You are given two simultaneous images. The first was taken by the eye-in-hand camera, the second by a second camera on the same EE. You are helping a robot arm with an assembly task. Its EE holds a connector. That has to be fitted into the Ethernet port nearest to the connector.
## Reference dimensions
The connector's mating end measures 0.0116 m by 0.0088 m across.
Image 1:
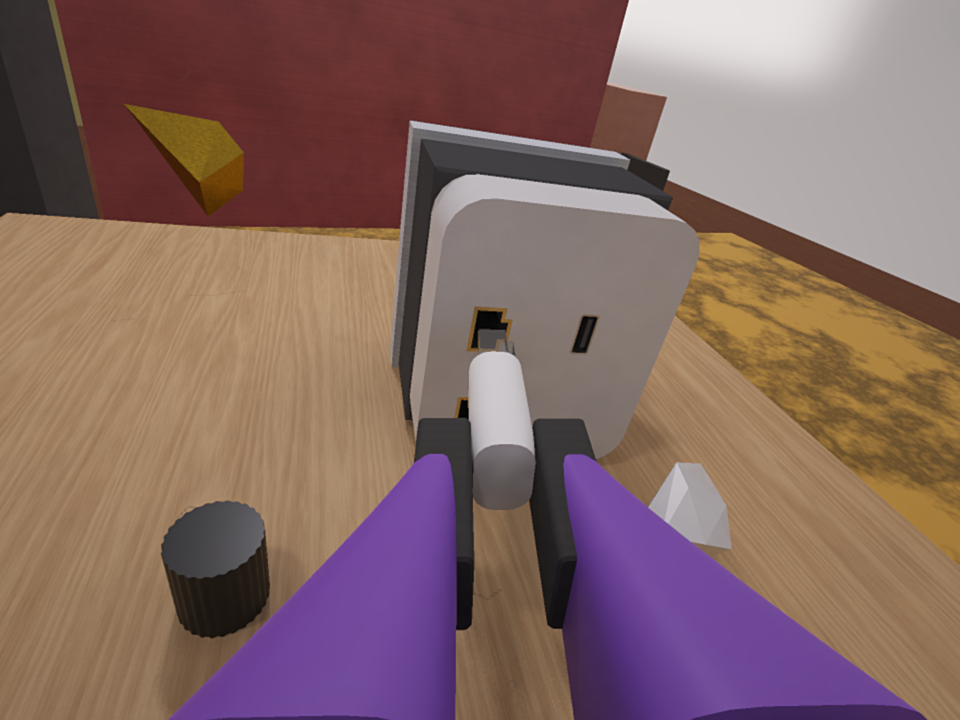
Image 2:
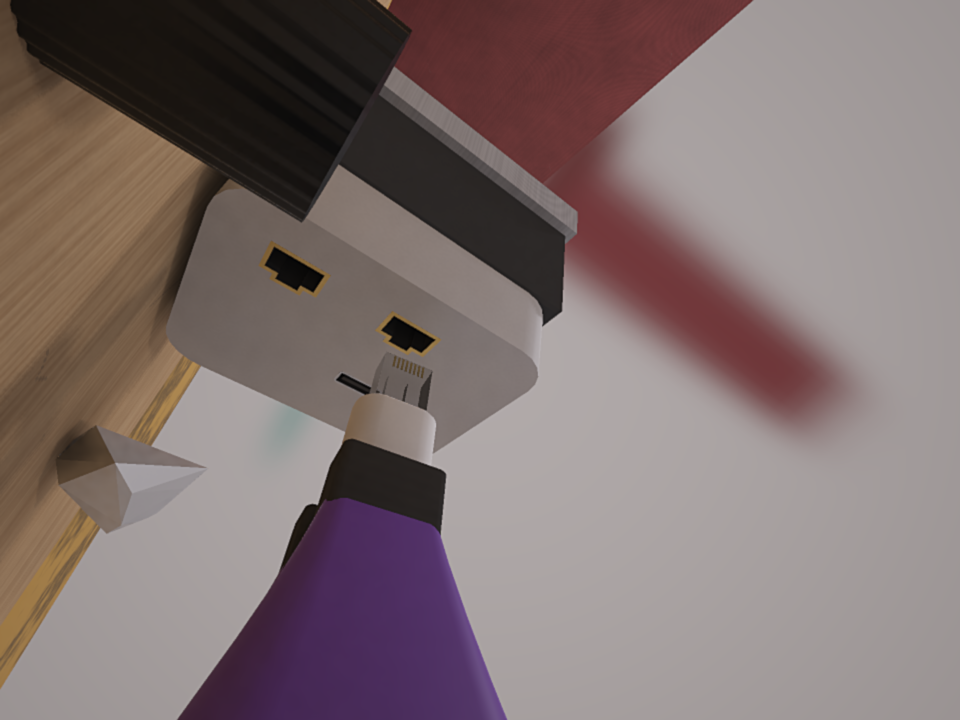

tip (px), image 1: (490, 349)
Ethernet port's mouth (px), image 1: (486, 330)
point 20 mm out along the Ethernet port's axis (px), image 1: (503, 371)
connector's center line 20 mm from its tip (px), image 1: (495, 396)
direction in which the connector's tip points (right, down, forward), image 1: [-0.03, -0.54, 0.84]
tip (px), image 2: (404, 369)
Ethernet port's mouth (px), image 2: (408, 335)
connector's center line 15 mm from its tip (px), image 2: (394, 417)
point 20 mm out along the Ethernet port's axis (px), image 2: (388, 399)
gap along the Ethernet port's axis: 11.5 mm
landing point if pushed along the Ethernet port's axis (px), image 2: (414, 334)
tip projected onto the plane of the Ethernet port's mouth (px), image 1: (482, 326)
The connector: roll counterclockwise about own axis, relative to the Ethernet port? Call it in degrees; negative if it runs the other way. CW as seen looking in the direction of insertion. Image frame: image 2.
8
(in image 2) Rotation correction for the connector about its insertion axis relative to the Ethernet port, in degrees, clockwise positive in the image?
+8
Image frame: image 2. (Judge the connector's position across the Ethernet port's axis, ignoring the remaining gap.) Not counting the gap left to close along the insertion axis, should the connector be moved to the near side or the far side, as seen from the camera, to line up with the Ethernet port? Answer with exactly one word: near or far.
far
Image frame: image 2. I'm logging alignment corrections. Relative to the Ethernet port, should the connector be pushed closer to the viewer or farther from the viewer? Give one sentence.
It should be pushed farther from the viewer.
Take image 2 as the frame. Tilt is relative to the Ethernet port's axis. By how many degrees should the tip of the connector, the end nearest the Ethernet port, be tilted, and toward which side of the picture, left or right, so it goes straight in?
3° to the right
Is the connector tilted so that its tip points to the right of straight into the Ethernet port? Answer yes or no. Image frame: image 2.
no
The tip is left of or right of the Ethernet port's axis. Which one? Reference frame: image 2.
right
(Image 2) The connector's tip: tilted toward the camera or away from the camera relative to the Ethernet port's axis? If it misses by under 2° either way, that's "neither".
away
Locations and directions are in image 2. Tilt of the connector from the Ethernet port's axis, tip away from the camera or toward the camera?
away
